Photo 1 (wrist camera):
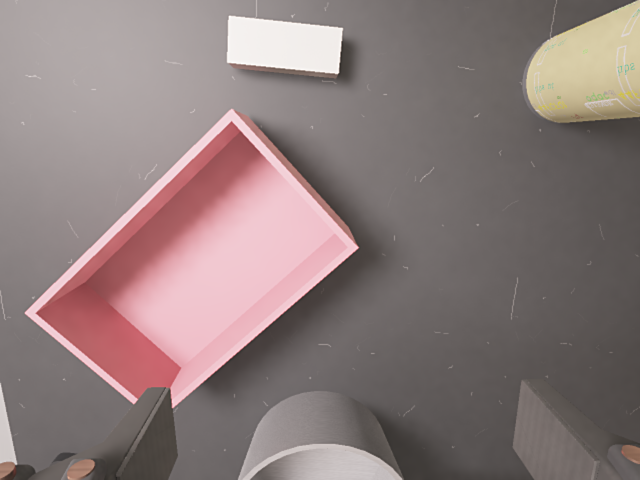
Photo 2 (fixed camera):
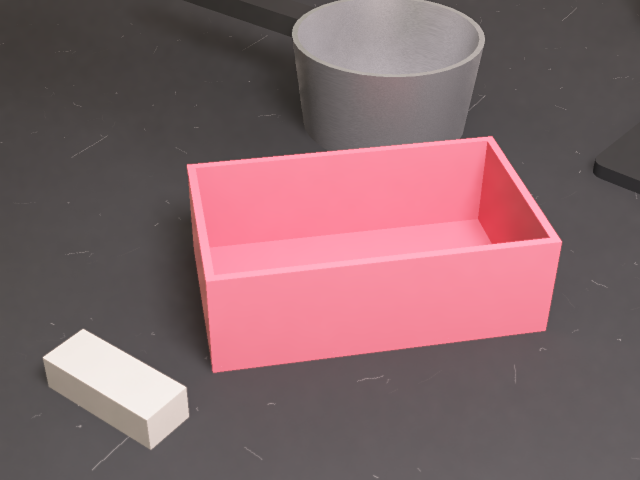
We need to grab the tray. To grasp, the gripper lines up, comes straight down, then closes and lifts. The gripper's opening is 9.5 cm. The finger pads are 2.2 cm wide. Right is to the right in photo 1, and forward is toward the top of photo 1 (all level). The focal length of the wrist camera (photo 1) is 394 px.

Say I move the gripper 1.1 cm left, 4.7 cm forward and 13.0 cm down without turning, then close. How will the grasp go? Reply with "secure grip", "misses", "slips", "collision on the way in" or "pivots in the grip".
secure grip

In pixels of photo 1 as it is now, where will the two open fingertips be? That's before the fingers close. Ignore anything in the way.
(222, 193) and (389, 191)

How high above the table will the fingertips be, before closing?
3.8 cm
